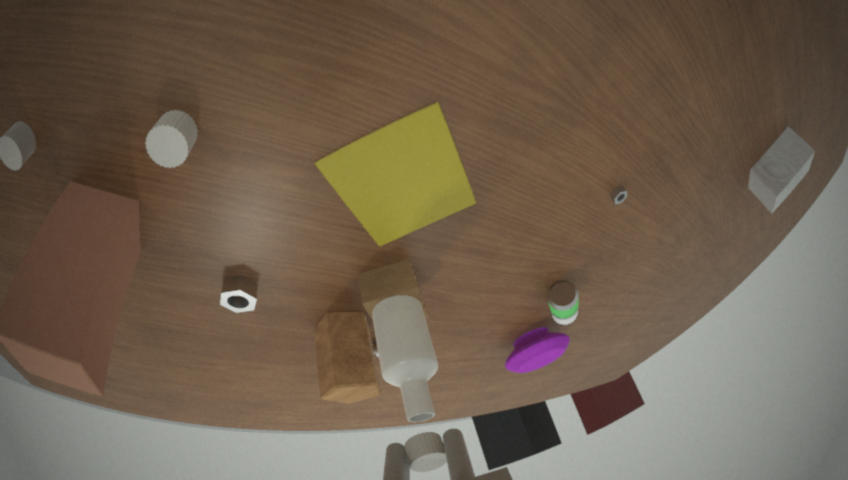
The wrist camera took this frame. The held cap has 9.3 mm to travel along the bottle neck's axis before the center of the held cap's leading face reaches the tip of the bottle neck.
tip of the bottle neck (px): (421,417)

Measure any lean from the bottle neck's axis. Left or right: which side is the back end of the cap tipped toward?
Right

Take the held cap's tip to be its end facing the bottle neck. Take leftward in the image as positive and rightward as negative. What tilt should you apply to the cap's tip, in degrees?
-4°
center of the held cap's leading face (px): (422,442)
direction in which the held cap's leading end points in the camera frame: [-0.26, -0.39, 0.88]

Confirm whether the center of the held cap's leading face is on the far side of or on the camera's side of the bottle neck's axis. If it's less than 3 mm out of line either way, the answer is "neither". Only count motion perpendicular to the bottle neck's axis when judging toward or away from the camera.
far side

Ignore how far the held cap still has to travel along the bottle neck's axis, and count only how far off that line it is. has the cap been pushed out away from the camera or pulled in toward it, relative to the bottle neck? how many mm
pushed out away from the camera, 9 mm
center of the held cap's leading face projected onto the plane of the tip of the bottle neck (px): (418,424)
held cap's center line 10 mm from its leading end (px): (428,460)

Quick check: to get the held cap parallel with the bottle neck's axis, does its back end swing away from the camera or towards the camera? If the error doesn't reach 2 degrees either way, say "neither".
away

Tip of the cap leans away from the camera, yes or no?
Yes
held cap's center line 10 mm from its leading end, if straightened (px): (427,462)

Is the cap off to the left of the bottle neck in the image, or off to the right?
It's off to the left.

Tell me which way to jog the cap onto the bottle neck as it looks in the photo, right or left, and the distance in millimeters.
Right, 2 millimeters
